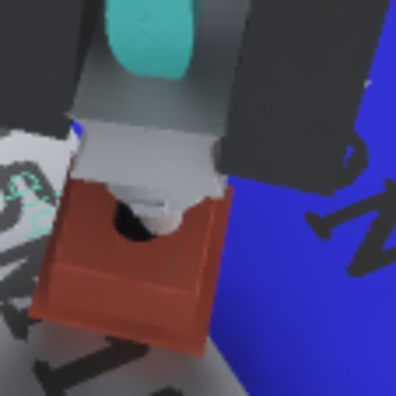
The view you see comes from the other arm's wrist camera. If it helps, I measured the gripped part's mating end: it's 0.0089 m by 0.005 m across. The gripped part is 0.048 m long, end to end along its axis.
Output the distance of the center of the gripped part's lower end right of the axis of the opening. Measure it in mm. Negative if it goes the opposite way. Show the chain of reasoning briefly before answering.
Tip at (164,207), opening at (140,208)
Gap along the axis ≈ 0.6 mm
Pushed straight in, it lands at (163,210)
Its miss has a component of 22.7 px right
Scale that way ≈ 8.15 px/mm
Offset = 22.7 / 8.15 = 2.8 mm
Final answer: 2.8
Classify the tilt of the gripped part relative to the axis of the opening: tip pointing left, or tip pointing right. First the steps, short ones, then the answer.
Tip at (164,207)
30 mm back along its center line: (161,31)
If it were straight, that would be at (192,45)
The difference has a component of 33.0 px left
At about 9.15 px/mm, that's 33.0 / 9.15 = 3.6 mm
Its top leans asin(3.6 / 30) = 7° that way, so its tip points right
Final answer: right
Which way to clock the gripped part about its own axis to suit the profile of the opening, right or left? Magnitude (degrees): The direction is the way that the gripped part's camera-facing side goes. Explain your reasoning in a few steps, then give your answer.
Across its tip, its midline runs from (145,205) to (183,210)
Matched to the opening, that would run from (145,205) to (183,210)
So it's rolled about 0°
Final answer: 0 deg
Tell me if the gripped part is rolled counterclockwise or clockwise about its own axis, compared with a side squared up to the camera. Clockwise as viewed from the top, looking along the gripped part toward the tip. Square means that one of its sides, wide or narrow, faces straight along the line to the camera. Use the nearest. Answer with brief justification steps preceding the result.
Across its tip, its midline runs from (145,205) to (183,210)
Square to the camera, that would run from (144,207) to (183,207)
So it's rolled about 10° clockwise
Final answer: clockwise
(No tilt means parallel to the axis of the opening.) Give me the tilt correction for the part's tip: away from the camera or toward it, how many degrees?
Away from the camera, 3°
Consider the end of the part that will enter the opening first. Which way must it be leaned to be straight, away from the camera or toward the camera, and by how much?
Away from the camera, 3°
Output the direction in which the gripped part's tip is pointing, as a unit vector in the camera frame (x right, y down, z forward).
[0.09, 0.74, 0.66]
